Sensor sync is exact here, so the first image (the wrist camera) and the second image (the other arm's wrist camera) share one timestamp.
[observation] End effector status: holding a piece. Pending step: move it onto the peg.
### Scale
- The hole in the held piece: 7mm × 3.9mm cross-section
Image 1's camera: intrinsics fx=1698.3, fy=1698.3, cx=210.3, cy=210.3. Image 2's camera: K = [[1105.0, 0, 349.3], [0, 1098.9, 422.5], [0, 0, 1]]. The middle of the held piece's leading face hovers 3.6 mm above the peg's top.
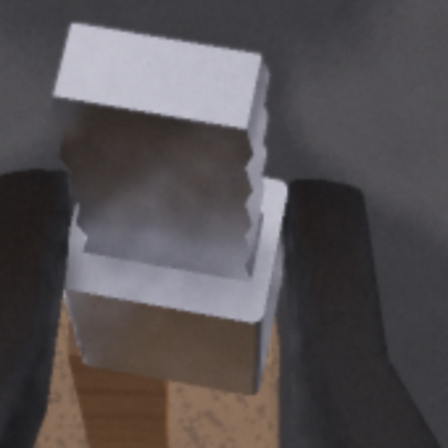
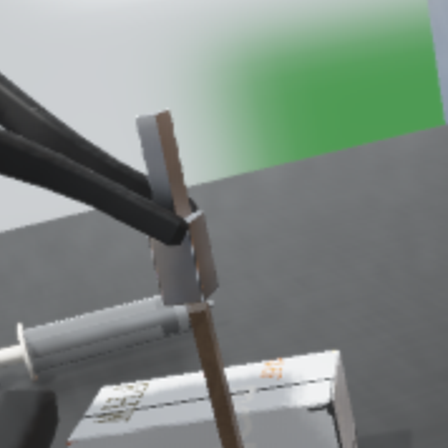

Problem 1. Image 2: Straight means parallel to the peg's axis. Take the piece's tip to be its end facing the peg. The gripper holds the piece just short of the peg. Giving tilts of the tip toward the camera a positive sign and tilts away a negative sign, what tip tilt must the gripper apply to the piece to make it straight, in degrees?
-2°
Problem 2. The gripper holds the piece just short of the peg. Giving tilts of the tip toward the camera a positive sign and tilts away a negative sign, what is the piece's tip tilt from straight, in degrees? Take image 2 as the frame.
+2°
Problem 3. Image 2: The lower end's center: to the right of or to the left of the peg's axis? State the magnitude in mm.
1 mm left
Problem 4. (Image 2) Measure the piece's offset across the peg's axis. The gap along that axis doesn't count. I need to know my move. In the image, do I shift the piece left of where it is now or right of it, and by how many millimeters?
Right of it, 1 mm
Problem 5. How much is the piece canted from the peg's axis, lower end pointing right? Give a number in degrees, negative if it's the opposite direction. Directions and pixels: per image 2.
-2
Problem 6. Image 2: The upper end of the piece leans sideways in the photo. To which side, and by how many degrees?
Right, 2°
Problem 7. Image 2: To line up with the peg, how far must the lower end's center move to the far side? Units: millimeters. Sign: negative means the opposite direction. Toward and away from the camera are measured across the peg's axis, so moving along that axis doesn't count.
+4
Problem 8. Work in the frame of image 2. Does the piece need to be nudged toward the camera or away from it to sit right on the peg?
Away from it
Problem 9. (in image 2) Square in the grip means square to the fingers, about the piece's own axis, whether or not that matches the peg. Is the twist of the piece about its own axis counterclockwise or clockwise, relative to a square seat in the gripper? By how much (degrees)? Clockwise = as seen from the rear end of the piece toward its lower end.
10 degrees clockwise
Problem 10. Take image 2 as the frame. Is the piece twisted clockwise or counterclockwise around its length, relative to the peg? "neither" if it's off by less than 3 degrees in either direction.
clockwise
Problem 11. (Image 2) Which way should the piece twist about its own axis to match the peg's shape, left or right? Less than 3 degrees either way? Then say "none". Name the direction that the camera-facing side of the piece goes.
right
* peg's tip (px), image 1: (117, 331)
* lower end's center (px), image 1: (182, 319)
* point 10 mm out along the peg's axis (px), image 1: (111, 288)
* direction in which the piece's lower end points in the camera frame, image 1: [0.02, 0.37, 0.93]
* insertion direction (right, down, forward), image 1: [-0.02, 0.34, 0.94]
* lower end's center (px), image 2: (191, 297)
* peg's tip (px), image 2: (198, 307)
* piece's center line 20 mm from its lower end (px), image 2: (171, 201)
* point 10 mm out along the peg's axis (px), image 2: (187, 261)
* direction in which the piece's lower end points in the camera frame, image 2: [0.15, 0.92, 0.36]
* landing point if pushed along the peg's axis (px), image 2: (196, 313)
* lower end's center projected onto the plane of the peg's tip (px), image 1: (182, 333)
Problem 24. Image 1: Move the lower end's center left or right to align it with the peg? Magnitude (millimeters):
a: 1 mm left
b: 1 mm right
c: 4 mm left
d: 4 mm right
c
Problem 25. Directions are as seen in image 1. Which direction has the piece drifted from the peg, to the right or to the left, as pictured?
It has drifted to the right.
